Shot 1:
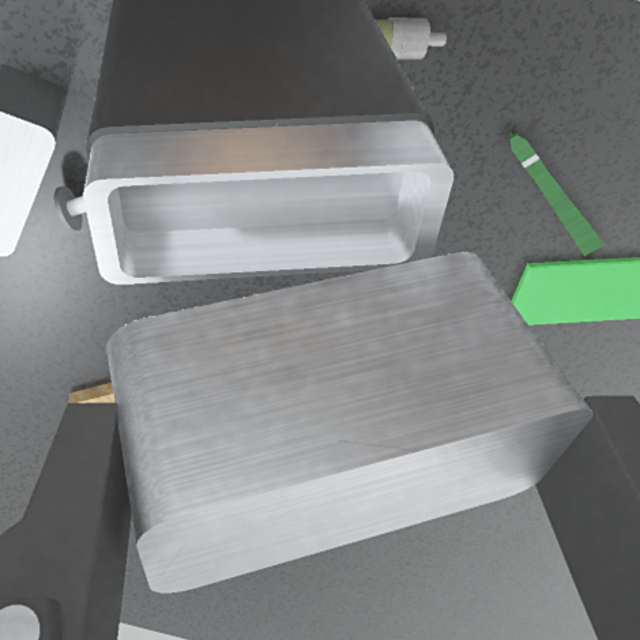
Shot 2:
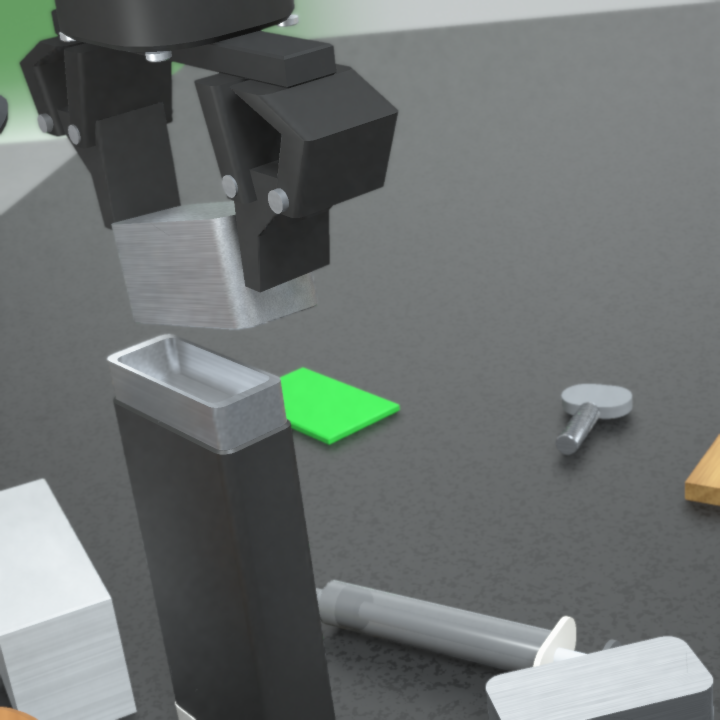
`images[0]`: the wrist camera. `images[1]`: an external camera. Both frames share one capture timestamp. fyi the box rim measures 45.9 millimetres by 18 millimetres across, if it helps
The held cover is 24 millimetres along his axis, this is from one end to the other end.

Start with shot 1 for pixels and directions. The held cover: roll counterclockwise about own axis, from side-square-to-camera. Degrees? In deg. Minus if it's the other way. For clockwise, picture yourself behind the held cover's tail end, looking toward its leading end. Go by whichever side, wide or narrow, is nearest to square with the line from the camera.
-17

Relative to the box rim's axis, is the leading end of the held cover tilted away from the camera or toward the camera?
Toward

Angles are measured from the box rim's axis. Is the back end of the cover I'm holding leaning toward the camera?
No.

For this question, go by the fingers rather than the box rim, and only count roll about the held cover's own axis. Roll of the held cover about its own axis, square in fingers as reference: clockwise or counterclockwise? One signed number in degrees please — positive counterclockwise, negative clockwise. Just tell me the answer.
0

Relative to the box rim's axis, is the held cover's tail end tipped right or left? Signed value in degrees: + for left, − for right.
-10

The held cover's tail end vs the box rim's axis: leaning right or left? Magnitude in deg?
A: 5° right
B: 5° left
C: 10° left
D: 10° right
D

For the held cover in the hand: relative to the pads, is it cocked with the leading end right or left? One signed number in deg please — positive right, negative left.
-14

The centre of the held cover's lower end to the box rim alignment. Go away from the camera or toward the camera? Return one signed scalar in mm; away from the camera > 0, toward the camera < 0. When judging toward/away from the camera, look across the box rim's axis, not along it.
-13.2

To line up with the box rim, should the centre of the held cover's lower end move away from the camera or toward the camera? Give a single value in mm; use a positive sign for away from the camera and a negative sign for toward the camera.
-13.2
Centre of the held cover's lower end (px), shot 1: (299, 336)
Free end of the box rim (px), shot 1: (269, 227)
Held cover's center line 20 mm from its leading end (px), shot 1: (356, 475)
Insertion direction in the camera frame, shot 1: [-0.07, -0.68, 0.73]
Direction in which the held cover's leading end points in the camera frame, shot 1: [-0.26, -0.70, 0.67]
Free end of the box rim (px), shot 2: (190, 368)
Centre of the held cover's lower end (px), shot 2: (222, 313)
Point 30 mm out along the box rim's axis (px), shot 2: (167, 240)
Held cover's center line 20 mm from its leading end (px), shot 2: (203, 226)
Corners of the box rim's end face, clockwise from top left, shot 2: (103, 358), (168, 332), (285, 379), (216, 410)
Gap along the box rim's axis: 8.0 mm
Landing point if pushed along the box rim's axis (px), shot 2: (228, 345)
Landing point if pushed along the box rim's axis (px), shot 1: (291, 293)
